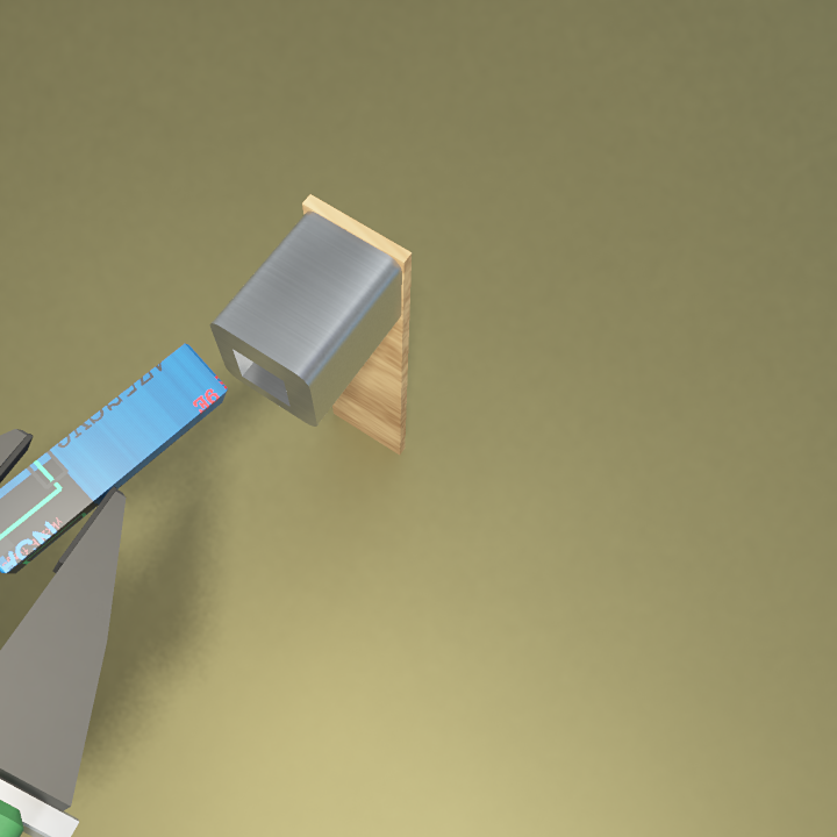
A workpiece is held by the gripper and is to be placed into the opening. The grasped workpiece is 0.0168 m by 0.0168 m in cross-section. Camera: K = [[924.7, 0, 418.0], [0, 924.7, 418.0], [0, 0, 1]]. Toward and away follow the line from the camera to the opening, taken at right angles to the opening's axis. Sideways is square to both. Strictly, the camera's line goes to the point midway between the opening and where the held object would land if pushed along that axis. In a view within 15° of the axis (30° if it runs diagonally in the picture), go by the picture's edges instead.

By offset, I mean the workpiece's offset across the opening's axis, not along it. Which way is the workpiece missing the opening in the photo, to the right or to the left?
It's missing it to the left.
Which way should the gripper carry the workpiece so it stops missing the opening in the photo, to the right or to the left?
It should carry it to the right.
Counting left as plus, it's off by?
13.3 mm
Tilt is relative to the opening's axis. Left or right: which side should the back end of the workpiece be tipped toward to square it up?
Right
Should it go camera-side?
No.
